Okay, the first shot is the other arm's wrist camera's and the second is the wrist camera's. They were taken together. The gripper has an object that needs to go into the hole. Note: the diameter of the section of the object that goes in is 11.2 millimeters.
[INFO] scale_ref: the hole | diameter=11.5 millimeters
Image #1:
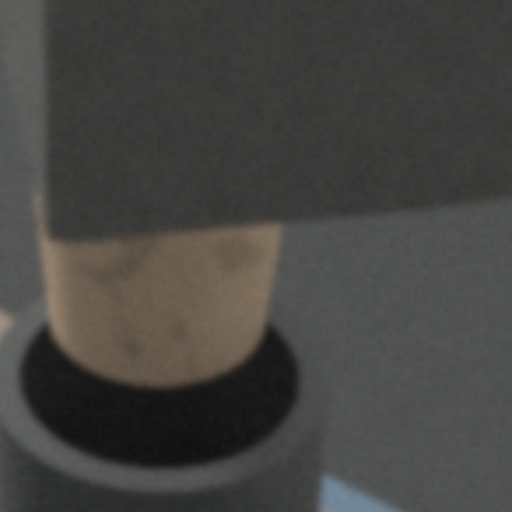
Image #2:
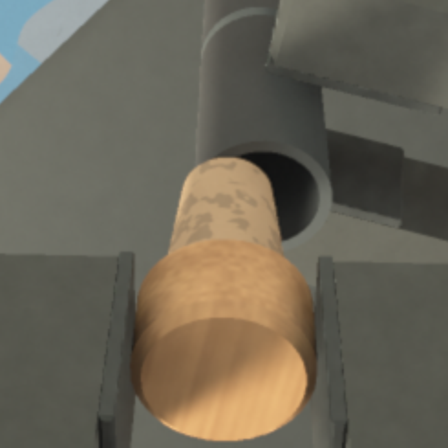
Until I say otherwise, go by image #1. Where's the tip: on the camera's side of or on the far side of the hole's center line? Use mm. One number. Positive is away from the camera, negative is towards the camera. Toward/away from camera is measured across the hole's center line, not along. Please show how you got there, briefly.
Image #1: tip at (157, 315), hole at (159, 374)
Image #2: tip at (227, 194), hole at (262, 198)
Let g be the gap along the axis, d the offset away from image #1's camera, and s the offset to the right in image #1
s ≈ -0.1 mm
In image #1 it looks 2.4 mm out along the axis: 0.76 g + 0.65 d = 2.4
In image #2 it looks -3.5 mm across the axis (right is positive): -0.97 d + 0.24 s = -3.5
Solving: g = 0.1 mm, d = 3.6 mm
Final answer: 3.6
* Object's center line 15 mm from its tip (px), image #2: (225, 293)
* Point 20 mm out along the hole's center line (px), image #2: (265, 336)
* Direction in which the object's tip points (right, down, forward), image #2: [0.02, -0.49, 0.87]
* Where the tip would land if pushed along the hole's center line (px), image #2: (227, 193)
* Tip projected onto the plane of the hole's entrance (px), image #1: (157, 318)

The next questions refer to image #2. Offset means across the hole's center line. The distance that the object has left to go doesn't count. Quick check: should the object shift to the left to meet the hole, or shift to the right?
It should shift to the right.

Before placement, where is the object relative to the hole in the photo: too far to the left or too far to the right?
It's too far to the left.
